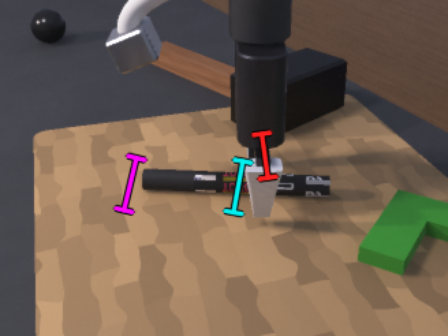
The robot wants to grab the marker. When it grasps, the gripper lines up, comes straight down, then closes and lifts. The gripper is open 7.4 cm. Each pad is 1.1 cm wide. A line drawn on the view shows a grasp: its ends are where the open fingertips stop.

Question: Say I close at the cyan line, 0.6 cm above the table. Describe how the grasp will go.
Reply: It's held firmly, and lifts cleanly.
